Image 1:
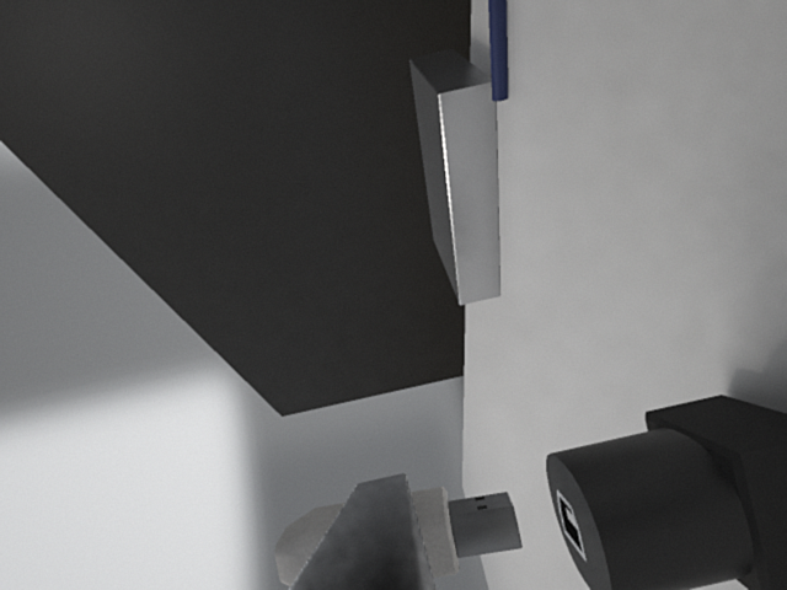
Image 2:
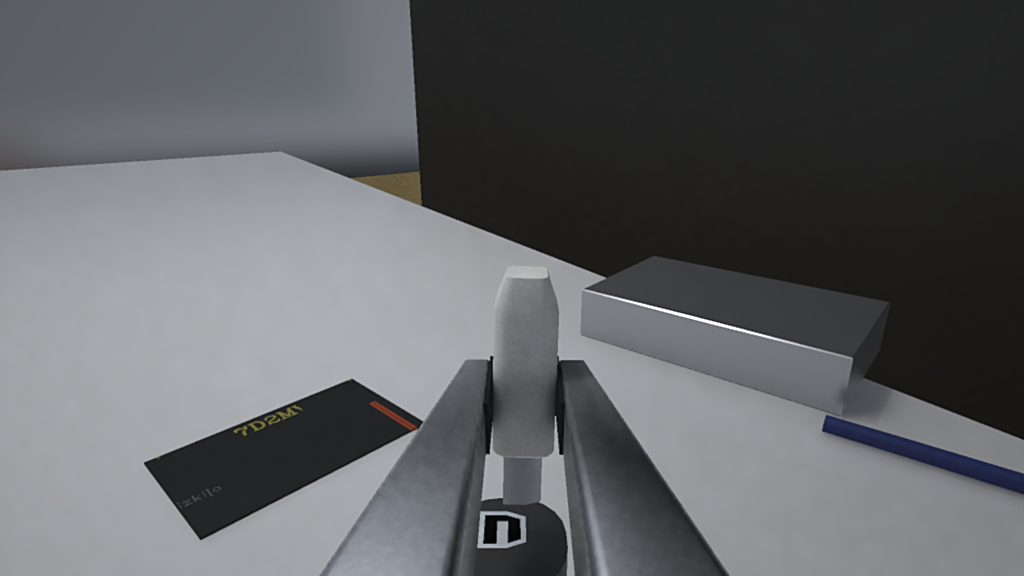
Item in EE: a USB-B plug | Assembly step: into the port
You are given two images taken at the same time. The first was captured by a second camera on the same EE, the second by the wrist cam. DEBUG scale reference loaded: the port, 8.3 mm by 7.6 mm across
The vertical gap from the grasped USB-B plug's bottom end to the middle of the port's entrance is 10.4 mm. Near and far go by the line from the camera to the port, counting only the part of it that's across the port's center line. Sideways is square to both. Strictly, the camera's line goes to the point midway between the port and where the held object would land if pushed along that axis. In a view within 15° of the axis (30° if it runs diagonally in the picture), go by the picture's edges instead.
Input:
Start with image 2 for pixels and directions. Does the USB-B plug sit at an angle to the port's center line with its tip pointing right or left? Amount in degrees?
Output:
left, 1°
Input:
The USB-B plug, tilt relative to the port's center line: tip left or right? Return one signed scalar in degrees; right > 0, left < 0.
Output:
-1
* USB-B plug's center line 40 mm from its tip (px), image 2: x=526, y=300
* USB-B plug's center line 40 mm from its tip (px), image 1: x=311, y=549
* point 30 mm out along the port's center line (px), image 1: x=417, y=555
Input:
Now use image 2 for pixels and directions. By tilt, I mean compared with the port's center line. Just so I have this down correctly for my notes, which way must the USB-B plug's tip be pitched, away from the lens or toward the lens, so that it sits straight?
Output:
Away
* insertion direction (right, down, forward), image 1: [0.98, -0.22, 0.00]
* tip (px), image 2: x=521, y=493
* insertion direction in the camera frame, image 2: [0.01, 0.94, 0.34]
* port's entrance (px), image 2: x=502, y=529
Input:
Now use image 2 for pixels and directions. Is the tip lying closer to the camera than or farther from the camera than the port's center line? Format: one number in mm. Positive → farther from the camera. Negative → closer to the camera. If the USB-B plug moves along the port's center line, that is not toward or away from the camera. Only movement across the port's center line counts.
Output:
-1.7
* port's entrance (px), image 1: x=569, y=521
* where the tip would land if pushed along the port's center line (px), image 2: x=522, y=534
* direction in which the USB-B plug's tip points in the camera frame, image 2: [-0.02, 0.96, 0.26]
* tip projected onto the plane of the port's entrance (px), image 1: x=568, y=505
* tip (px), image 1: x=514, y=517
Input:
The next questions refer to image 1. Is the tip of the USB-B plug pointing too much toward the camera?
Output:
Yes
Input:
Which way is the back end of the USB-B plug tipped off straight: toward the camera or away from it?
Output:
The back end is tipped away from the camera.
